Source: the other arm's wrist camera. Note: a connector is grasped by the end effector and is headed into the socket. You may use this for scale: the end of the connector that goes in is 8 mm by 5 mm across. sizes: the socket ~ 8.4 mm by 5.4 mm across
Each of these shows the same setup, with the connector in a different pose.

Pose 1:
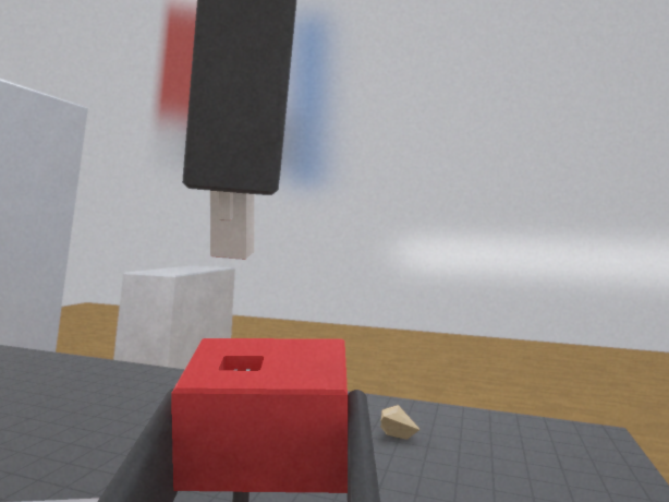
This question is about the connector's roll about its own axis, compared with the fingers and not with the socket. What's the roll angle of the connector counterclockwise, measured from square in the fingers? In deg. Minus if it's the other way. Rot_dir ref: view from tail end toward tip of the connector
-16
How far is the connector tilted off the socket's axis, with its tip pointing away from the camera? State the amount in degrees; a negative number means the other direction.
0
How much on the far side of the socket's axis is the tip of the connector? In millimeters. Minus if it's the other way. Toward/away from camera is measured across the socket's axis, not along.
5.3
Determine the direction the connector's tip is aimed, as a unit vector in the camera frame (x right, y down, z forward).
[-0.01, 1.00, 0.06]
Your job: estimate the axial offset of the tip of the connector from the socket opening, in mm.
20.5

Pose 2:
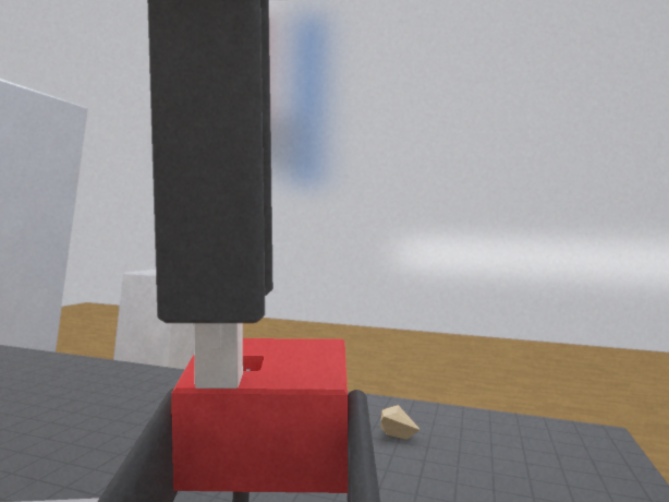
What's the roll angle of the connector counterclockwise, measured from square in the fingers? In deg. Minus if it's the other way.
0
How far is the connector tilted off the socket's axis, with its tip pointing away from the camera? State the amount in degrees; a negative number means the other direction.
0
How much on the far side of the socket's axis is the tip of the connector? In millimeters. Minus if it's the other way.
-5.5
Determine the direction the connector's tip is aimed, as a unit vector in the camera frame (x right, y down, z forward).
[0.00, 1.00, 0.06]
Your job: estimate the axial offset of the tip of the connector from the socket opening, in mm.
0.1
